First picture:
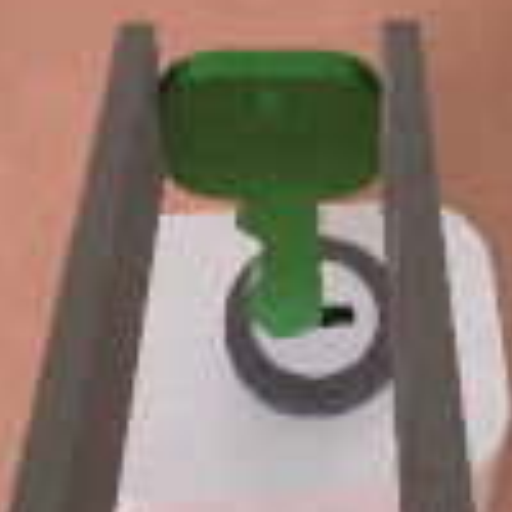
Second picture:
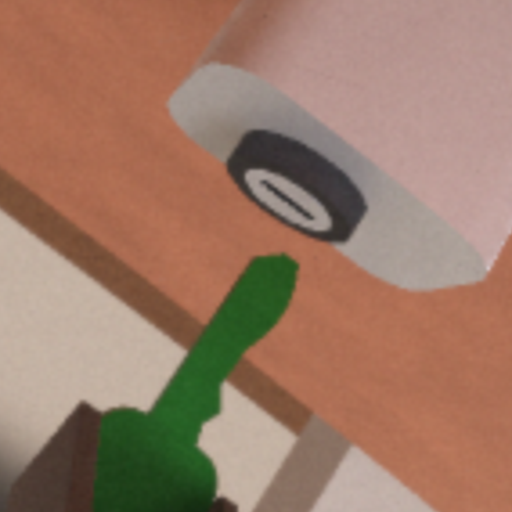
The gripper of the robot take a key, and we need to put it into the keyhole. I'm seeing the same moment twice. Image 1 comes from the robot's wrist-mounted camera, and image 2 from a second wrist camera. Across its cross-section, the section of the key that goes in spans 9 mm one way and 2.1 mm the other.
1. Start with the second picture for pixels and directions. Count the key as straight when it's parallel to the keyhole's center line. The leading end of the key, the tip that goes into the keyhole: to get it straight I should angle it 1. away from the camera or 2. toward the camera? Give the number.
1
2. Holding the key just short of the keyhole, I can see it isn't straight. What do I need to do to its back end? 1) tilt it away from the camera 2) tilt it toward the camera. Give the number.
2
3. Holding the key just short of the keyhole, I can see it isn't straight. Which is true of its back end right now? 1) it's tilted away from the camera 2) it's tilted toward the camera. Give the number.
1
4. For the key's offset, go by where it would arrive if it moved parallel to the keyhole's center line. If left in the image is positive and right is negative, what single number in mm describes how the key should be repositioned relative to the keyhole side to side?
+4.9 mm
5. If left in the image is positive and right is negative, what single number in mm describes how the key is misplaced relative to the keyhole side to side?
-4.9 mm
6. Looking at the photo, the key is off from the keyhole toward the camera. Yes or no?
Yes
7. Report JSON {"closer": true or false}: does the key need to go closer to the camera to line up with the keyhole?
{"closer": false}
